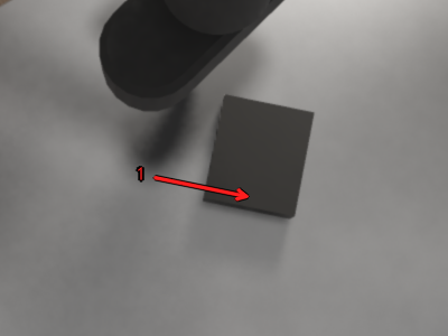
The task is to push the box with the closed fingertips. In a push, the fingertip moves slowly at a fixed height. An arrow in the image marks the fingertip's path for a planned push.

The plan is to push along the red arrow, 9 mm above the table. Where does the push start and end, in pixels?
From (155, 177) to (246, 196)

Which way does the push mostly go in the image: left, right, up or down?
right

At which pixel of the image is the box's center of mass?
(257, 157)

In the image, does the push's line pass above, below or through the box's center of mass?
Below it

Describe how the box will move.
It slides, and turns counterclockwise by about 30° (seen from above).
